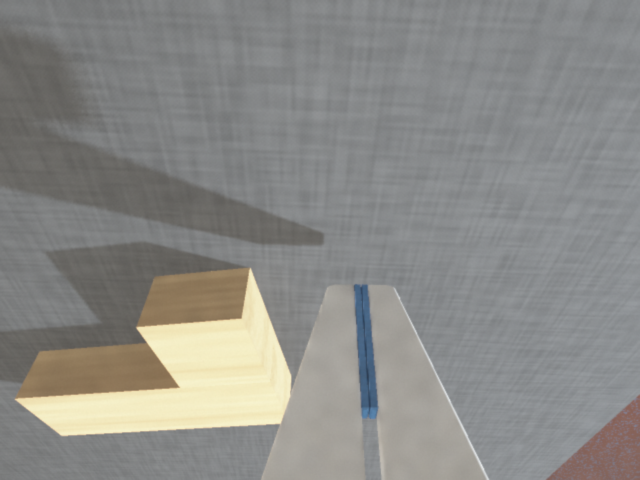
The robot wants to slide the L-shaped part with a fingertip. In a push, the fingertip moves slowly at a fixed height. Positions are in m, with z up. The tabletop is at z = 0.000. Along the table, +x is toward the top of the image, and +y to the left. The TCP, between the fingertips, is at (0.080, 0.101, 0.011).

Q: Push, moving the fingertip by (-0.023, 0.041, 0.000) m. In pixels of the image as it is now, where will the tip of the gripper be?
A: (210, 340)

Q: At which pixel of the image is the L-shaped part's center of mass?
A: (175, 373)

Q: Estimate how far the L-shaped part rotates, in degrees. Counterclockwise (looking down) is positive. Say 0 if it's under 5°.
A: 14
